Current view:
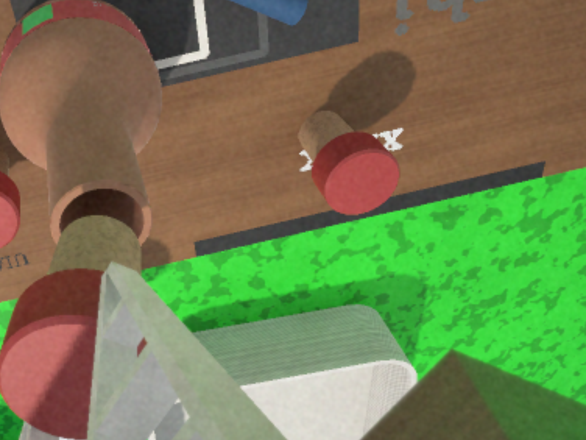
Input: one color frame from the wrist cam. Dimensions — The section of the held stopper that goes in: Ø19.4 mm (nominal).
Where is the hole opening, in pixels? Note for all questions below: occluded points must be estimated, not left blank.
[102, 224]
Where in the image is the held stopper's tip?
[99, 251]
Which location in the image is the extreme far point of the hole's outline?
[107, 257]
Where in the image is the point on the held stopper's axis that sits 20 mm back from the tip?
[89, 309]
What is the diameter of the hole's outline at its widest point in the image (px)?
85
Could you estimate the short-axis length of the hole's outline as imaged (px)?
68
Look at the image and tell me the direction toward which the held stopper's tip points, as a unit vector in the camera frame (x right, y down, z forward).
[0.05, -0.48, 0.88]
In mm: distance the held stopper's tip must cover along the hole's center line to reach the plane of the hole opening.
14.9 mm
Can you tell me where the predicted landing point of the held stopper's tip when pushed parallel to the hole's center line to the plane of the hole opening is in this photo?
[93, 212]
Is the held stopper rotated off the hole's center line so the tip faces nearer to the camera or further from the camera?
further
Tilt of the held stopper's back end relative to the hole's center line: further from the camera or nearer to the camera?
nearer
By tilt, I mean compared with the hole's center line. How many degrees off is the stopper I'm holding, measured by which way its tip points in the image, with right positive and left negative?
10°
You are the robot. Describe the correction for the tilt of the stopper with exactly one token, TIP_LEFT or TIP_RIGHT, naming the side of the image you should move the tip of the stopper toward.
TIP_LEFT
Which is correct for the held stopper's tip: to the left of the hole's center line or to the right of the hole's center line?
left
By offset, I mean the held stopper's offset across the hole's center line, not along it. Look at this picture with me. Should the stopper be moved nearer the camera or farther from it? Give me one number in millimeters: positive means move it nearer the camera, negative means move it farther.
-3.8 mm
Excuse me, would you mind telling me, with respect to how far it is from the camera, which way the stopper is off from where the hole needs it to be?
Too near the camera
